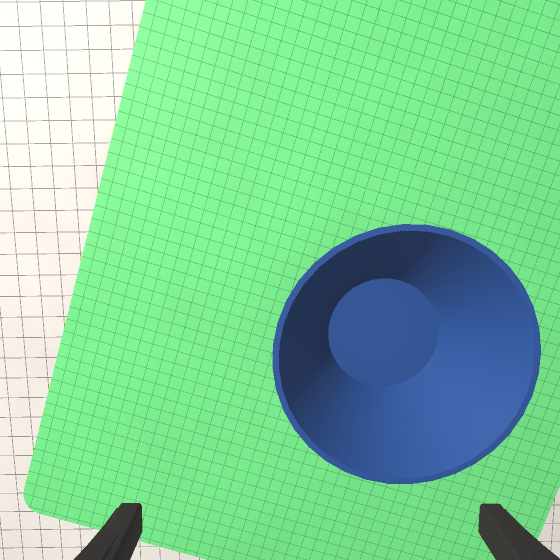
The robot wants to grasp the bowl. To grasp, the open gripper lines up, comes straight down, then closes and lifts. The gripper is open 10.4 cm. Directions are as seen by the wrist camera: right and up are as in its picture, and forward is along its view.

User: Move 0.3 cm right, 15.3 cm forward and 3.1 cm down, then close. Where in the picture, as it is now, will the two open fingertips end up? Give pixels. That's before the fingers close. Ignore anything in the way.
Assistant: [218, 445] and [382, 445]

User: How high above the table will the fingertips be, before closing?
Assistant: 2.6 cm

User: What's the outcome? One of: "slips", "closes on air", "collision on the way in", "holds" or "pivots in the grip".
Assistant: collision on the way in

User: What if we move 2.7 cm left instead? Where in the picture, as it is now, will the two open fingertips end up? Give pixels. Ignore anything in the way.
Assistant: [54, 517] and [389, 517]

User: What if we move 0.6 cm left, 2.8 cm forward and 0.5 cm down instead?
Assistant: [147, 492] and [428, 493]

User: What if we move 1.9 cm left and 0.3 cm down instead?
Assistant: [79, 526] and [415, 527]

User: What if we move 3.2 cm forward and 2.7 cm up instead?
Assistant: [167, 401] and [442, 402]

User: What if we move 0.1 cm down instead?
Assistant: [142, 520] and [478, 521]
